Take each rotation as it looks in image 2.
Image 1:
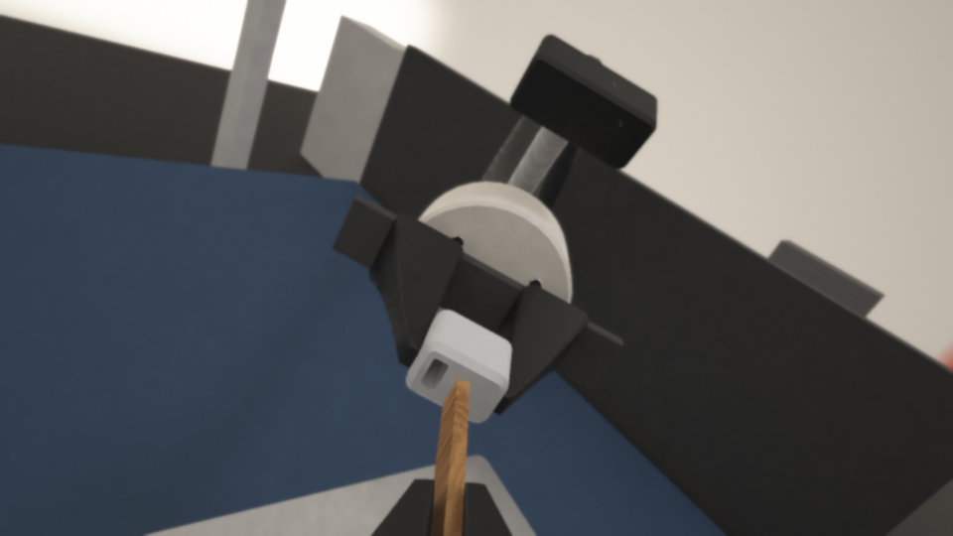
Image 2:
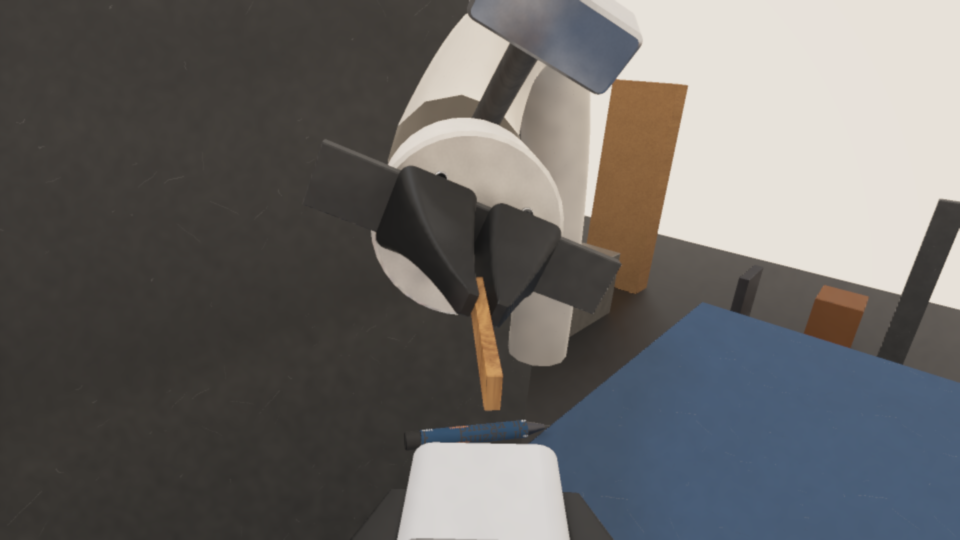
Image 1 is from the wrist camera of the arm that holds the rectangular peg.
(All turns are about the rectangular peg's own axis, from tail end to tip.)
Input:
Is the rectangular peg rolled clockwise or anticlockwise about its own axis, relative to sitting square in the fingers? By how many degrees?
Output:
20.8° anticlockwise
